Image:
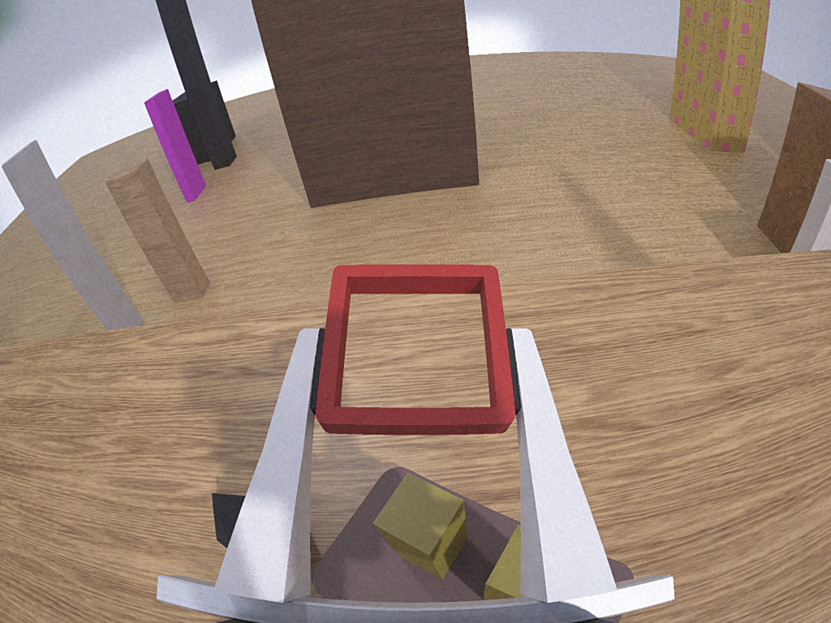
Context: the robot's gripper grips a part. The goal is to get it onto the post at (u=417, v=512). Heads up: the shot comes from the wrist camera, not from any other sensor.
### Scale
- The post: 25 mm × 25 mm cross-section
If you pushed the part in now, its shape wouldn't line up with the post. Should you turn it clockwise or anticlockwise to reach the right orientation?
Turn it clockwise.
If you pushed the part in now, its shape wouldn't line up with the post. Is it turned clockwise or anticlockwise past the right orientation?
It's turned anticlockwise past it.
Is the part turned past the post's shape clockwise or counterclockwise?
counterclockwise
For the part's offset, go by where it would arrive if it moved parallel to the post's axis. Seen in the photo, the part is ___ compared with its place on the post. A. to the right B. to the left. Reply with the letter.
A
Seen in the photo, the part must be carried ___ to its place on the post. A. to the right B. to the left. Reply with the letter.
B
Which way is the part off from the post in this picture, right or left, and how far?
Right, 13.0 mm
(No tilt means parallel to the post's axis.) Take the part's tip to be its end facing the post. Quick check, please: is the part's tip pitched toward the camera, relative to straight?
No
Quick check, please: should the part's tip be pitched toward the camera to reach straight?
Yes
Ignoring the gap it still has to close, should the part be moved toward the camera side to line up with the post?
Yes
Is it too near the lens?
No
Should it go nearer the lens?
Yes
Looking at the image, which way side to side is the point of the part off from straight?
Left
